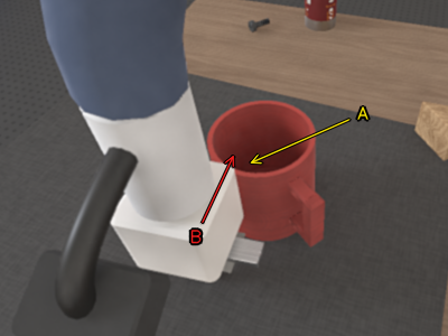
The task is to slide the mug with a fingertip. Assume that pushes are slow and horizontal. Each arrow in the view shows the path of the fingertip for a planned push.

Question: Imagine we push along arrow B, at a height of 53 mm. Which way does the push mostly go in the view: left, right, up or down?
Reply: up

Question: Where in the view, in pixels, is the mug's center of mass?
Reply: (270, 180)

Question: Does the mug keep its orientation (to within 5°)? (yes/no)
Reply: no
